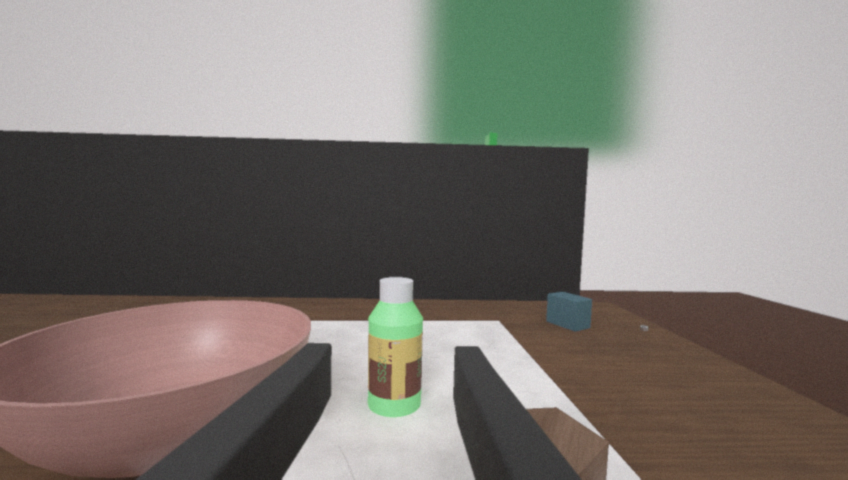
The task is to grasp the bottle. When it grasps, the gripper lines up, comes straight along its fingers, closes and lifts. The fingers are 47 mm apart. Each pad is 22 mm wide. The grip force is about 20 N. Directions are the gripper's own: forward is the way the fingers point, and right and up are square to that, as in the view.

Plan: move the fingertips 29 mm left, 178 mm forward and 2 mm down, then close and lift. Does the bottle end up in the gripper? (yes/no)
no

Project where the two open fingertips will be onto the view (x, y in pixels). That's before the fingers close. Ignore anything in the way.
[347, 281] and [402, 282]

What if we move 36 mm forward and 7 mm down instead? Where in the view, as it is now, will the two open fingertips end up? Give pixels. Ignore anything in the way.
[349, 352] and [447, 354]

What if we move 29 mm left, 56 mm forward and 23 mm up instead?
[302, 280] and [391, 282]
